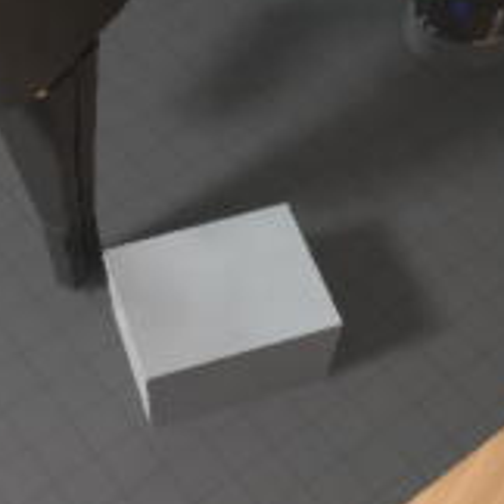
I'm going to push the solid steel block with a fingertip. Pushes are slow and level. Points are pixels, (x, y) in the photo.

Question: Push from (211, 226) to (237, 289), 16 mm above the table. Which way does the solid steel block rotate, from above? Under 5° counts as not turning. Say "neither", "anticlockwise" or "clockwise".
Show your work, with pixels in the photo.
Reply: In the photo, it goes mostly down.
The center of mass is at (218, 317). Projected to the push's height, it's at (218, 325).
The push's line passes right of the center of mass.
Pushing down, right of the center of mass, turns it clockwise.
Answer: clockwise
